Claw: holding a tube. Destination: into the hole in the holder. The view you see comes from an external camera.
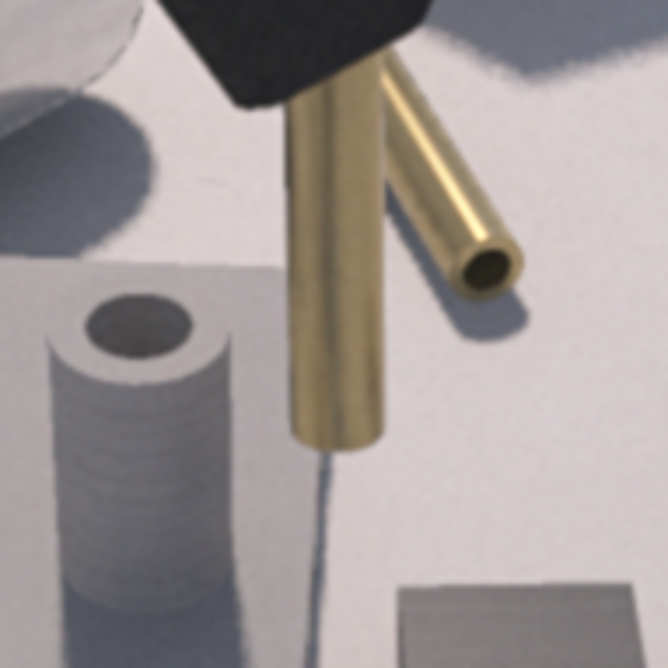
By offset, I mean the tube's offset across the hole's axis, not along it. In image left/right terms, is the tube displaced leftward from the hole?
No
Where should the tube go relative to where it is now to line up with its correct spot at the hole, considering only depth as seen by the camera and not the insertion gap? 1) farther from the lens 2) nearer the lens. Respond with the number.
1
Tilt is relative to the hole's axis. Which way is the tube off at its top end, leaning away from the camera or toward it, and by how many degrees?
Away from the camera, 6°
